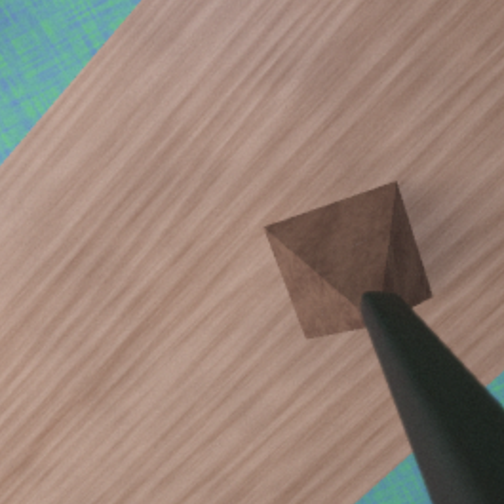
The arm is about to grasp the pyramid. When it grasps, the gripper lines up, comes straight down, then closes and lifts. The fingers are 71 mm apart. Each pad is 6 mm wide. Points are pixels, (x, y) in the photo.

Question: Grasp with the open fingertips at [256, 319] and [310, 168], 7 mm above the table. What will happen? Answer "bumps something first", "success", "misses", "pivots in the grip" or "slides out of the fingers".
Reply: slides out of the fingers
